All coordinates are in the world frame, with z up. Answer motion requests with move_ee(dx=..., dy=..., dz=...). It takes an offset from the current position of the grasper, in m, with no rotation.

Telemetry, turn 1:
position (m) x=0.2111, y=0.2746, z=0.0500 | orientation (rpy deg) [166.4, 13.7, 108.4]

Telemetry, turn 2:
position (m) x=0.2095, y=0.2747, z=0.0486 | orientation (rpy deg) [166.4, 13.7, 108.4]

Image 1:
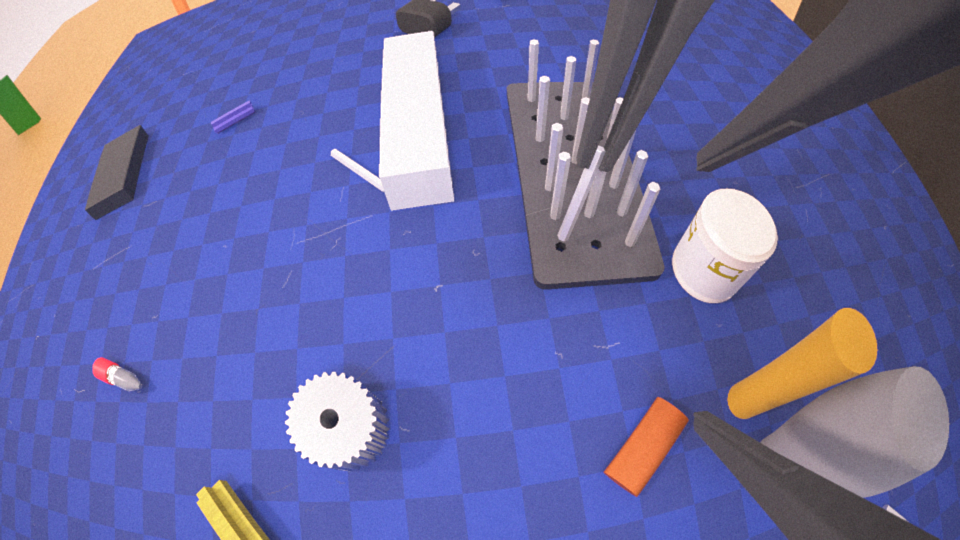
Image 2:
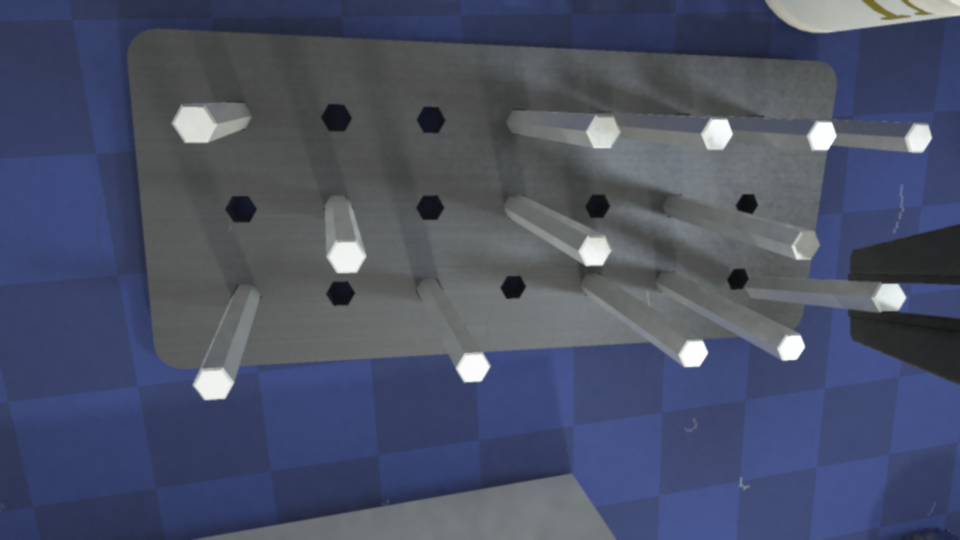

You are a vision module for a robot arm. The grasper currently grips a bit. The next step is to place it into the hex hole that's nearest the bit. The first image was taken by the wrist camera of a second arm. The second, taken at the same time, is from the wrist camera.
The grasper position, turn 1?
x=0.2111, y=0.2746, z=0.0500
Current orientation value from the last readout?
[166.4, 13.7, 108.4]
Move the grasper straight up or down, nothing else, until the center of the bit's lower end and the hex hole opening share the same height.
move_ee(dx=0.0000, dy=0.0000, dz=-0.0068)
